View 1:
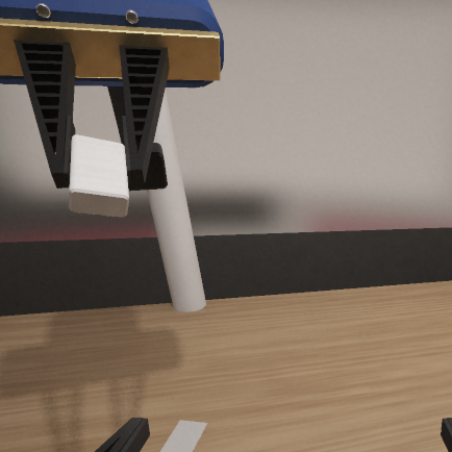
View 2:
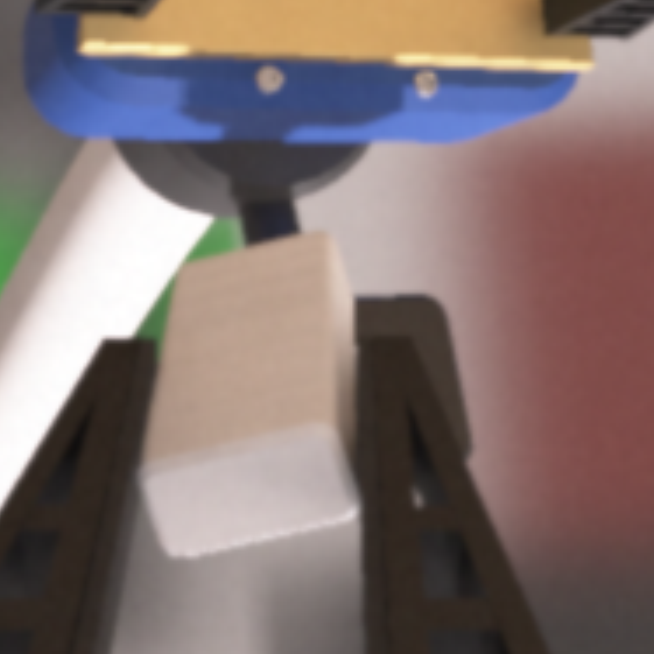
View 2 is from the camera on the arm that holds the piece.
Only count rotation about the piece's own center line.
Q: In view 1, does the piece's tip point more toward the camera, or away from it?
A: toward
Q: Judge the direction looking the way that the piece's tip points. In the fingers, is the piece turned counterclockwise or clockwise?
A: counterclockwise
